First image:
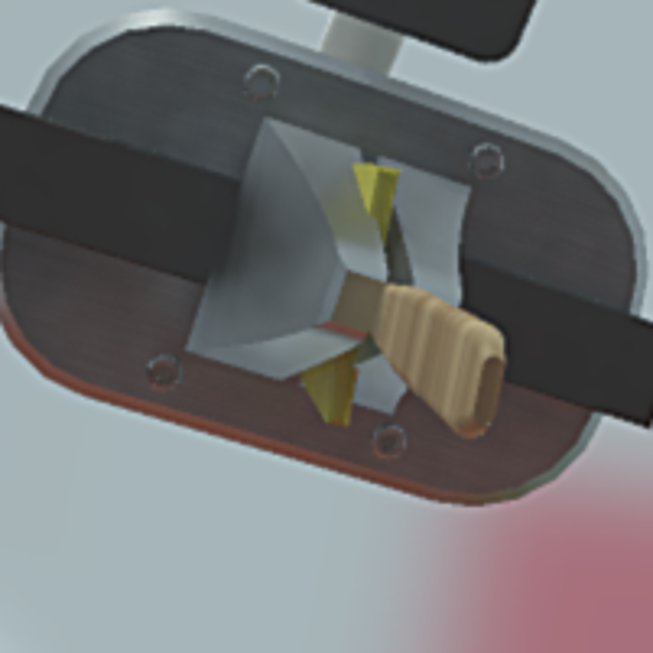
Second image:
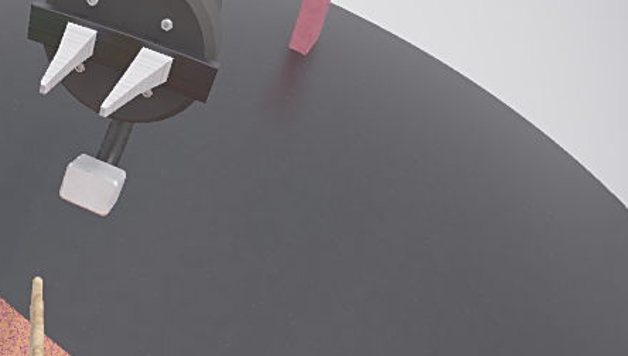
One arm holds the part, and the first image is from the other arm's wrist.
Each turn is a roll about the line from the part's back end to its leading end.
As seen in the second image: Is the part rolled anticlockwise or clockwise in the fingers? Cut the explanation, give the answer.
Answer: Clockwise
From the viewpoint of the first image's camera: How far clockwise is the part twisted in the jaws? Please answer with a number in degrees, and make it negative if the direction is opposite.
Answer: -8
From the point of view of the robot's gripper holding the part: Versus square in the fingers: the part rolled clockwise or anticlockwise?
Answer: Clockwise
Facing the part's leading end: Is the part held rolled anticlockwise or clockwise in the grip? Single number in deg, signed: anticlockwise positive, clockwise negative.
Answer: +8
